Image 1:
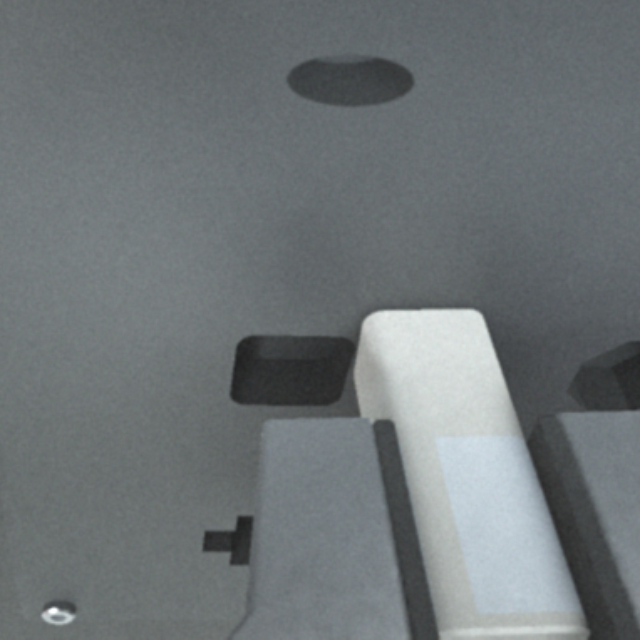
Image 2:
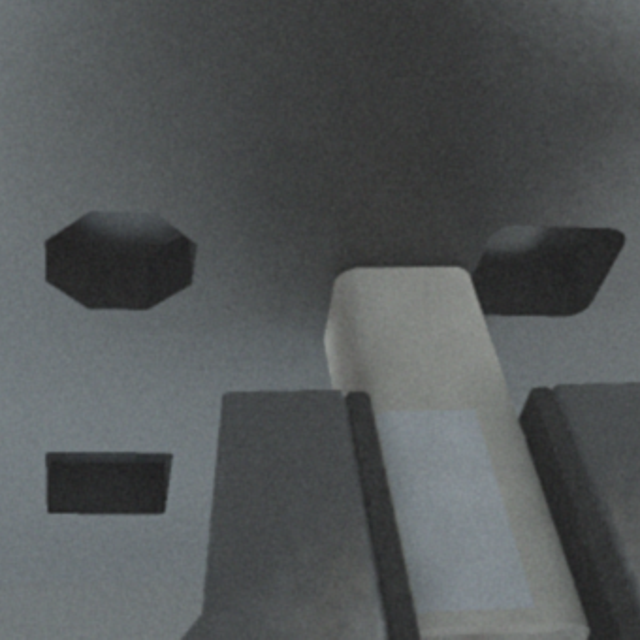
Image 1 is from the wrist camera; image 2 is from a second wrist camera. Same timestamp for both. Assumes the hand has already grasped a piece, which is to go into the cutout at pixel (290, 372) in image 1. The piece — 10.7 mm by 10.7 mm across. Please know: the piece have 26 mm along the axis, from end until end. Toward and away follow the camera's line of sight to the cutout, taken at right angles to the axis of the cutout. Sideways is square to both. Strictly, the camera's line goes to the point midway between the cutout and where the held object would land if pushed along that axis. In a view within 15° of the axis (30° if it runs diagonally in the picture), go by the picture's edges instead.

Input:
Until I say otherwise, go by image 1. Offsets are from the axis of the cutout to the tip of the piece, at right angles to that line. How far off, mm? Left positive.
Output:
-12 mm
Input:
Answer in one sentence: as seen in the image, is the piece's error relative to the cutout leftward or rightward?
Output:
Its error is rightward.
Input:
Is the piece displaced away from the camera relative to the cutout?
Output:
No
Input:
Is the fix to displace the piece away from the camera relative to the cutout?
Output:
Yes
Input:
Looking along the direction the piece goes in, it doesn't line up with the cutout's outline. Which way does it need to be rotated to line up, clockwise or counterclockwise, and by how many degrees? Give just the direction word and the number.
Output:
clockwise 4
